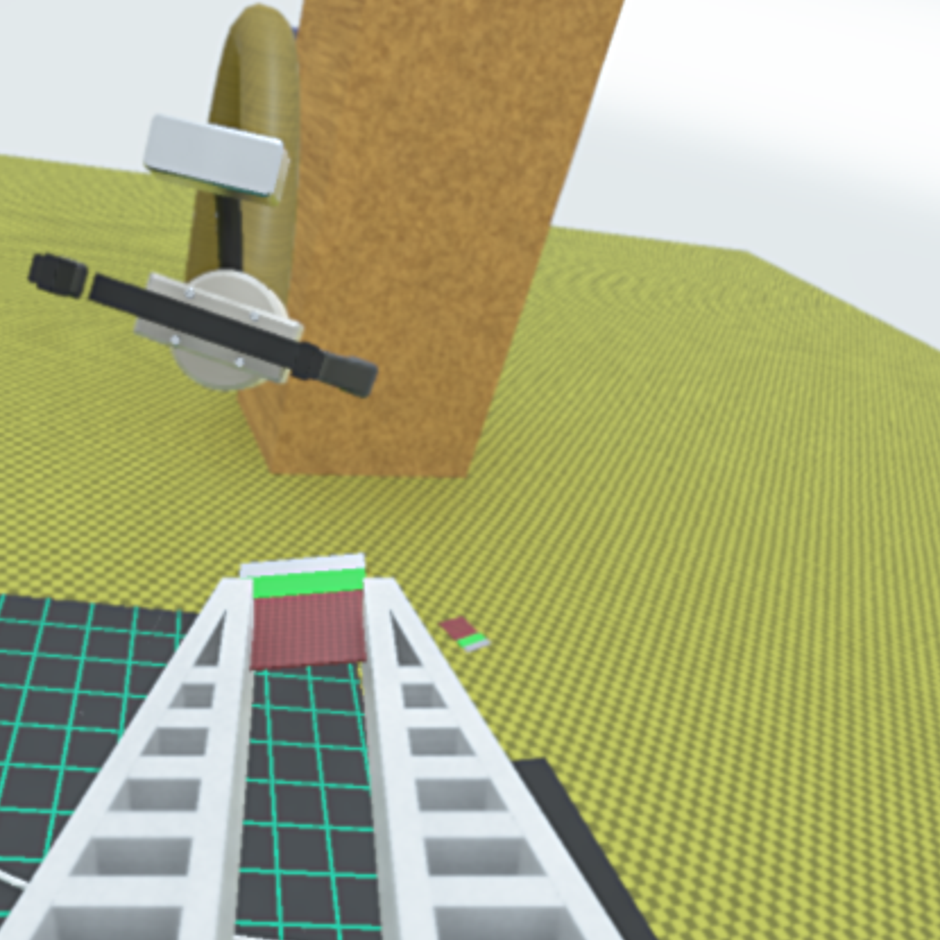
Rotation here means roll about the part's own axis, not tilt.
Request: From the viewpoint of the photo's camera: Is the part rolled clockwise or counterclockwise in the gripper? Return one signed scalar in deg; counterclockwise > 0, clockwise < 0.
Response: 5.6
